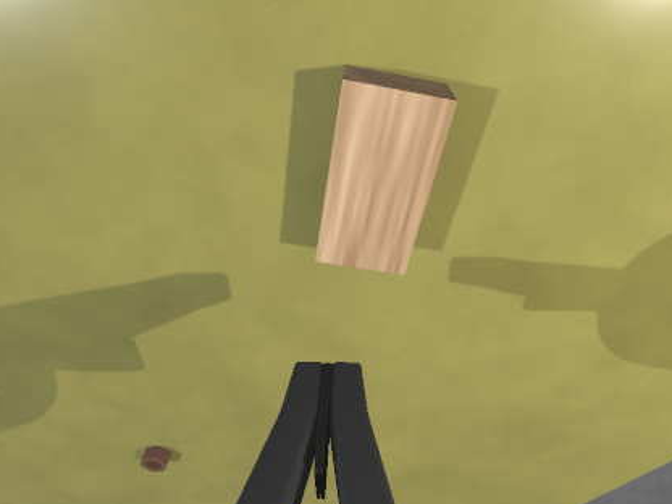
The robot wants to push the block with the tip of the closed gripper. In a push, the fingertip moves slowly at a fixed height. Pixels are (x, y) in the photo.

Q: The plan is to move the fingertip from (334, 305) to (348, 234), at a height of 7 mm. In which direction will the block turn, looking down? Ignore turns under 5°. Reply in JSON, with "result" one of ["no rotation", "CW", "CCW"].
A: {"result": "no rotation"}
